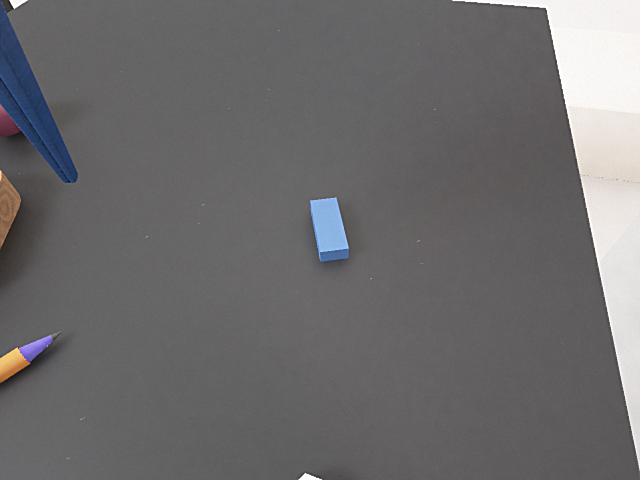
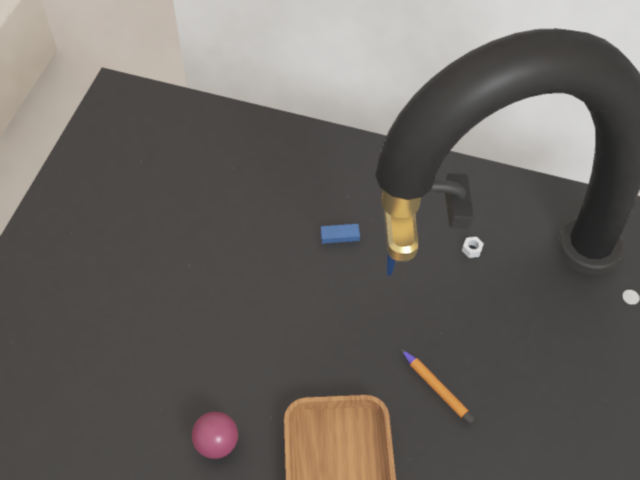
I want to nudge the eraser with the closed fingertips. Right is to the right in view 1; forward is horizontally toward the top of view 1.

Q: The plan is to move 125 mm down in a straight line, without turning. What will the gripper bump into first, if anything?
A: The table
